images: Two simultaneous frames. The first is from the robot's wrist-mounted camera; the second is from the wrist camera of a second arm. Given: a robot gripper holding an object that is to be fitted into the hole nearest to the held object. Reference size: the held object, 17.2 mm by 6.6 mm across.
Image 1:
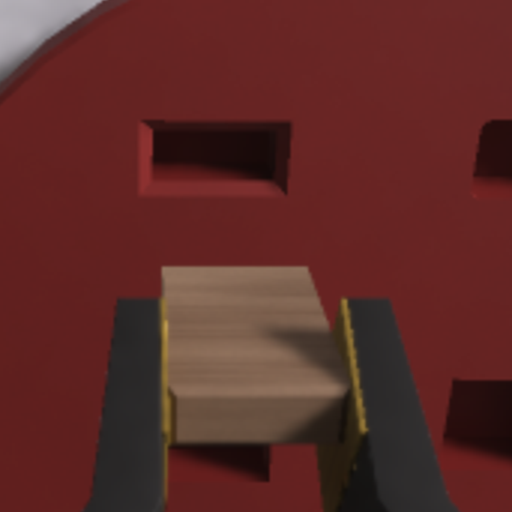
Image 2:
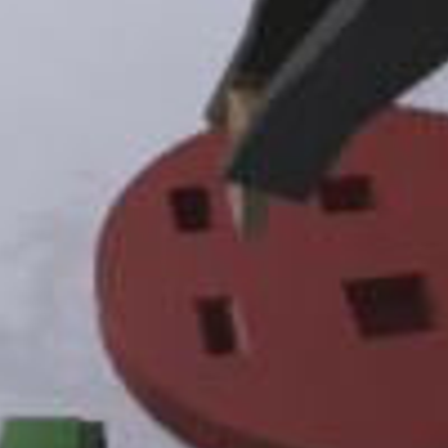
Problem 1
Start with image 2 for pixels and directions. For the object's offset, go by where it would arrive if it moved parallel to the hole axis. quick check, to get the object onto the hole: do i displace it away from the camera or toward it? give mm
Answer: toward the camera, 1 mm

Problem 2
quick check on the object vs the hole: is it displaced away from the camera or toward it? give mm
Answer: away from the camera, 1 mm

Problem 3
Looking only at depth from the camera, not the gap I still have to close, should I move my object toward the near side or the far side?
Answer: Toward the near side.

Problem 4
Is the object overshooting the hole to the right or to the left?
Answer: right

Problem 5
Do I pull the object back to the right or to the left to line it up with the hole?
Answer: left
